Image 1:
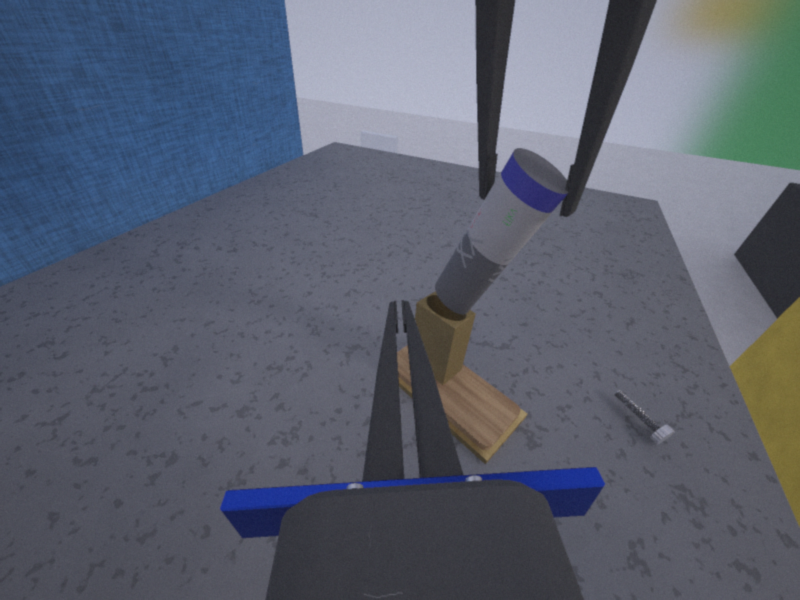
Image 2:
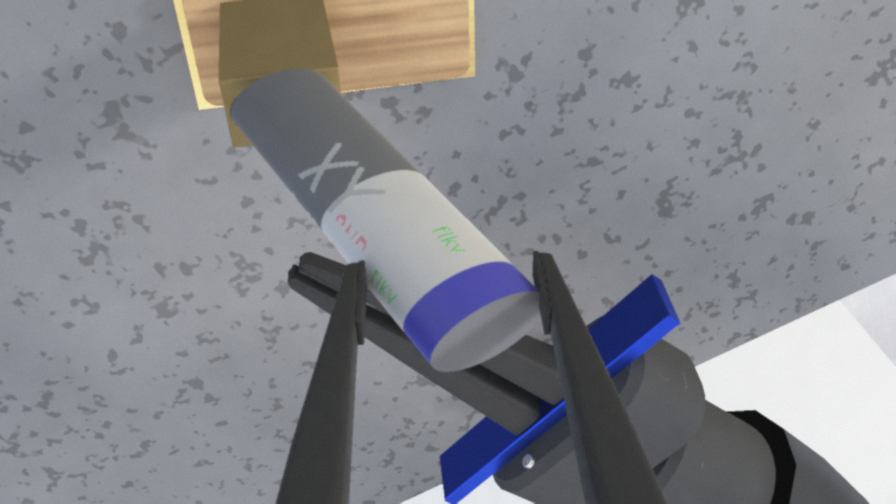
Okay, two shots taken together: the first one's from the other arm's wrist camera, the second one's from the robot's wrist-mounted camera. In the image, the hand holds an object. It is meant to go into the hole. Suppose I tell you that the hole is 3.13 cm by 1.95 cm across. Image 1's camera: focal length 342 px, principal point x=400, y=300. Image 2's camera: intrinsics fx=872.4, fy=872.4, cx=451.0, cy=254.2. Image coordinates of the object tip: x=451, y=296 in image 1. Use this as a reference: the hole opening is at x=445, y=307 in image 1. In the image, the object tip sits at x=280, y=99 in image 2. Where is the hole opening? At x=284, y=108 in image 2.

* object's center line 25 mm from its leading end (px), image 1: x=466, y=275
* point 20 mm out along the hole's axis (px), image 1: x=450, y=283
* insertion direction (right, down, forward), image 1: [-0.05, 0.77, 0.63]
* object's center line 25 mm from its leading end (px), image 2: x=320, y=143
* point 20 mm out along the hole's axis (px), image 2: x=288, y=143
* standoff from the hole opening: 5.6 mm
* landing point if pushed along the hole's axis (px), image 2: x=279, y=90
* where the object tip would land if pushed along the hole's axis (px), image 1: x=450, y=303

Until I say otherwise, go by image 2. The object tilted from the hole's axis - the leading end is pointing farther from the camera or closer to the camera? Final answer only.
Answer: closer

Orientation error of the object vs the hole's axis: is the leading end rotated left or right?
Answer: left

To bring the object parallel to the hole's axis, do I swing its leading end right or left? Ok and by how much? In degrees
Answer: 22° right

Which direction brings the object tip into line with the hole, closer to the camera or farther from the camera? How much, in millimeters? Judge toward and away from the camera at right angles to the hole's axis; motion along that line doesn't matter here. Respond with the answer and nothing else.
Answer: 5.9 mm farther

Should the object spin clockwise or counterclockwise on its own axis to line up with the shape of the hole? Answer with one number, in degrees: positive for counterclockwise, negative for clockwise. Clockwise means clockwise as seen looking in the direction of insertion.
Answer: 0

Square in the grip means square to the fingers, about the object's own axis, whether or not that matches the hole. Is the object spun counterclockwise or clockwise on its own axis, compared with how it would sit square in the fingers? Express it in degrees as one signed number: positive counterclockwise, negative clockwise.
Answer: -2

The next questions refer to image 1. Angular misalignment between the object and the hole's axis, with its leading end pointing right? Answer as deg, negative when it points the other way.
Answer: -15

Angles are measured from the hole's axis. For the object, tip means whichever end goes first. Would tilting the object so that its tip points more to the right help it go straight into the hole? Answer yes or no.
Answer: yes
